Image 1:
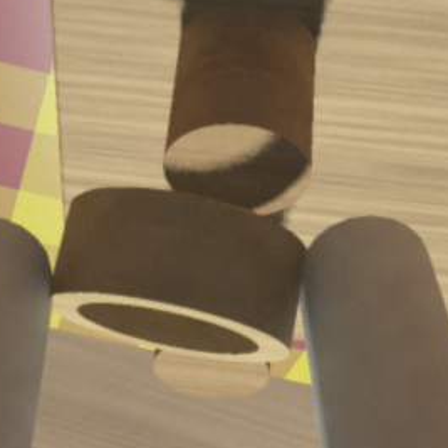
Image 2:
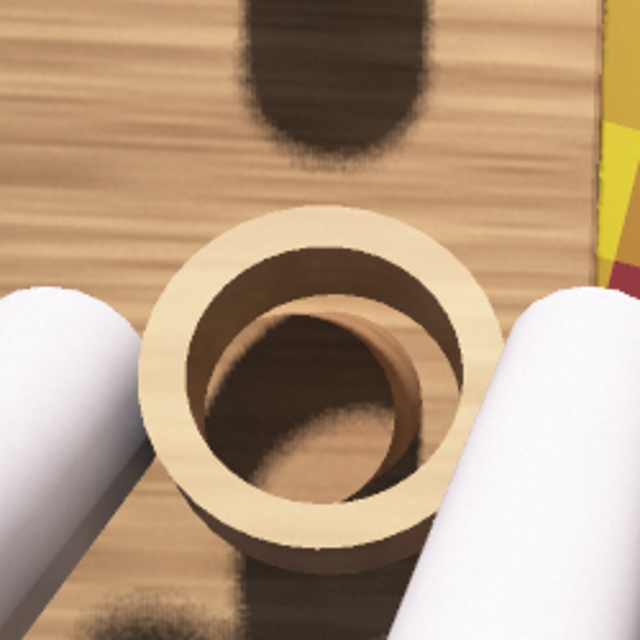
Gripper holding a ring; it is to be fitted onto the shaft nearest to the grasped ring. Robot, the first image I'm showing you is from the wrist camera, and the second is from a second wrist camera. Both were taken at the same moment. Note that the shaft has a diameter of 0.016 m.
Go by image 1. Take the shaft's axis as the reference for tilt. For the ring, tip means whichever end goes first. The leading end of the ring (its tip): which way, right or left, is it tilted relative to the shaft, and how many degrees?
Right, 6°
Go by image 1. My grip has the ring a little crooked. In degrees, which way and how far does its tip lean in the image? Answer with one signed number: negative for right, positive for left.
-6°
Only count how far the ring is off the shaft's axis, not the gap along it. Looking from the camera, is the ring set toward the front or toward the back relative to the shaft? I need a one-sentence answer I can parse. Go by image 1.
It is set toward the back.
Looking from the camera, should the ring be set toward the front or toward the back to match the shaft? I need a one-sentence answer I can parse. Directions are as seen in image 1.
It should be set toward the front.
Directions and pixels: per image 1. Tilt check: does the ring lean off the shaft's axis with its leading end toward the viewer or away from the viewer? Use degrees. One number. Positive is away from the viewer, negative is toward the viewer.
-19
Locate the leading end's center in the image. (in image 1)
(188, 228)
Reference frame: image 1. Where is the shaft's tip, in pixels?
(236, 172)
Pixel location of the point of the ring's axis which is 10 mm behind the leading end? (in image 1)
(168, 322)
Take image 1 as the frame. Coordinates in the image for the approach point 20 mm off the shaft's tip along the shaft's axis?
(222, 336)
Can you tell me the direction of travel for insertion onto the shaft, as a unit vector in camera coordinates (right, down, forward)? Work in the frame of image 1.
[0.10, -0.77, 0.63]
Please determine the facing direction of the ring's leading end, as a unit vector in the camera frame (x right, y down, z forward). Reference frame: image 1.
[0.20, -0.92, 0.33]
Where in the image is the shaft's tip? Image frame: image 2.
(293, 413)
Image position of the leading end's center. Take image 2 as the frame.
(334, 412)
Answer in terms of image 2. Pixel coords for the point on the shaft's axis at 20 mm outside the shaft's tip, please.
(237, 433)
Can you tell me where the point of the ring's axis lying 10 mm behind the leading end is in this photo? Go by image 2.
(327, 375)
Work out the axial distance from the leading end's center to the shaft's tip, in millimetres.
7.4
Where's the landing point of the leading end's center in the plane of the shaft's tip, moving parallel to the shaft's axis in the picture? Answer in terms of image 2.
(350, 406)
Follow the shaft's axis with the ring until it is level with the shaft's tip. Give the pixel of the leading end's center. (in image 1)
(195, 172)
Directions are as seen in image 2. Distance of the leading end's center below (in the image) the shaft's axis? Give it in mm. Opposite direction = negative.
-0.6
